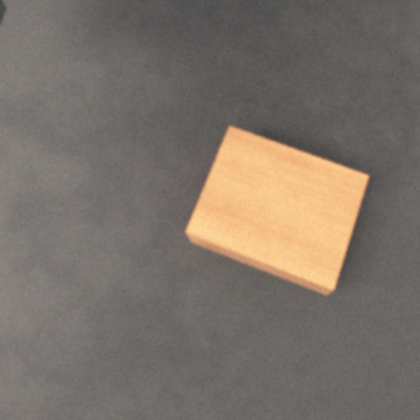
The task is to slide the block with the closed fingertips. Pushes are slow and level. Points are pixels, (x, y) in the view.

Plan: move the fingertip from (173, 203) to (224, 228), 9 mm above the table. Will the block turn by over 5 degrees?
Yes
